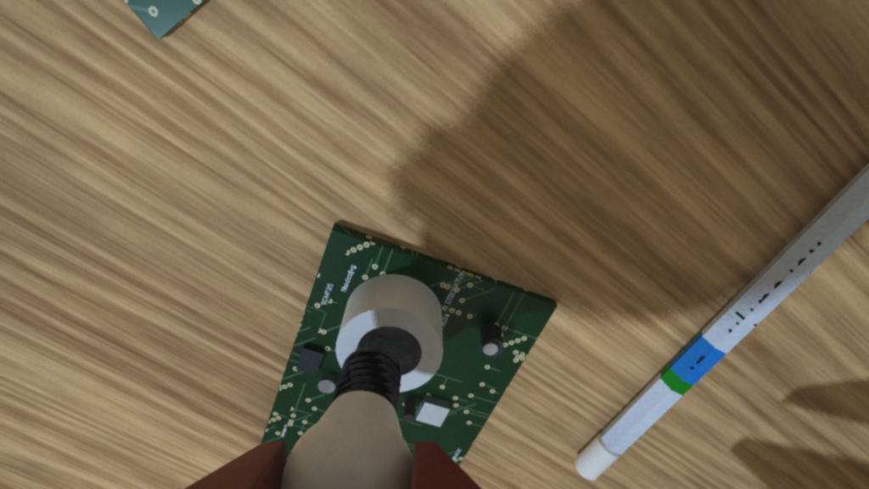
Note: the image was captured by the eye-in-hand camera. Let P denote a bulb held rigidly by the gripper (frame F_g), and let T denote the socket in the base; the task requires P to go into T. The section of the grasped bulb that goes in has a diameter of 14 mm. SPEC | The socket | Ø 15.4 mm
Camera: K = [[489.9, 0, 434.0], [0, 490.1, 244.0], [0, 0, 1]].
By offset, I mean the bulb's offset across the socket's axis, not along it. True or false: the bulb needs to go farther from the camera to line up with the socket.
False
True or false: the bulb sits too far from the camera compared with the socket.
True
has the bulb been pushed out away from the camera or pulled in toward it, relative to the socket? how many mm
pushed out away from the camera, 2.3 mm
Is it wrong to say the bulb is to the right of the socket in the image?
Yes
